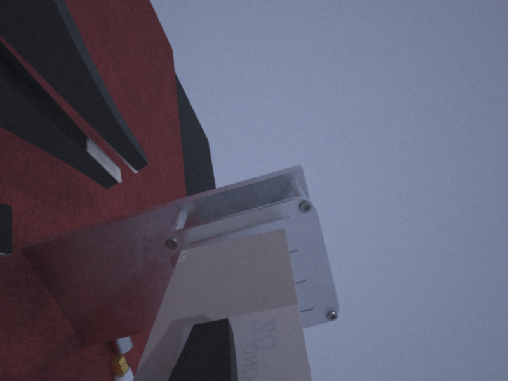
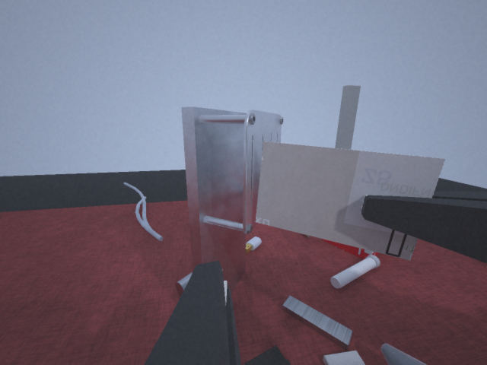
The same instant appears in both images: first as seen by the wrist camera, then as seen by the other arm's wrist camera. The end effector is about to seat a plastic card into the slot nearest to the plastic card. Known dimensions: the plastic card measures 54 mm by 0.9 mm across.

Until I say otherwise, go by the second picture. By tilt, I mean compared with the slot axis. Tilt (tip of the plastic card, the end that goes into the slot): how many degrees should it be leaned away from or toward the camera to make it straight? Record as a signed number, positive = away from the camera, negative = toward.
2°

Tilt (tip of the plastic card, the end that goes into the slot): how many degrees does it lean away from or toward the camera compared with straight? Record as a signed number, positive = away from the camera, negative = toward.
-2°

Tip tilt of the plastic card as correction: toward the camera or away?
As correction, the tip should be tilted 2° away from the camera.

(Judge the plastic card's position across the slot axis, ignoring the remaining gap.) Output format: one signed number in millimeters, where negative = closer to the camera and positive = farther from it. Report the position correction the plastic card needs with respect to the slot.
-2.5

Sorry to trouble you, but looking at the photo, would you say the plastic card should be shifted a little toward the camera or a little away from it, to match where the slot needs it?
toward

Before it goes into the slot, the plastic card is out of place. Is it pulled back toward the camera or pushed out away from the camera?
Pushed out

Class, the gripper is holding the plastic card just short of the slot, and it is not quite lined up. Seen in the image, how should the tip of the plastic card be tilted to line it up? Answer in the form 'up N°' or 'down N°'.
down 3°

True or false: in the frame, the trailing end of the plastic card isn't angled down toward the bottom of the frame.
False

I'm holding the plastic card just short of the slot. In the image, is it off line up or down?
down

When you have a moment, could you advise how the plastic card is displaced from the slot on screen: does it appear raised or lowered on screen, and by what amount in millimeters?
Lowered, 2.7 mm

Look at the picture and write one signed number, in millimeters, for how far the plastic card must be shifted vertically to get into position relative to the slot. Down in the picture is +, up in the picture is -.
-2.7 mm
